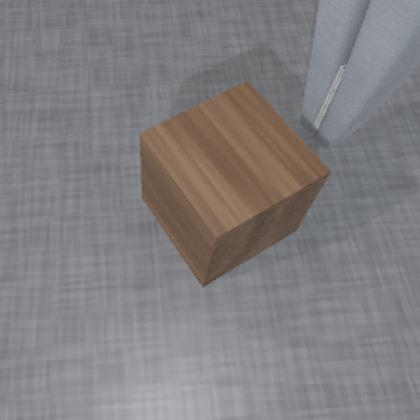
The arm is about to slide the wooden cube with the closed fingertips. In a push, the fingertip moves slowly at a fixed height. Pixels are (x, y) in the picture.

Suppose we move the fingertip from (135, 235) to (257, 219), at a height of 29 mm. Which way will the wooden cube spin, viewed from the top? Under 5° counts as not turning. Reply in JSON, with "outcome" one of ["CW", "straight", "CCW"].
{"outcome": "CCW"}
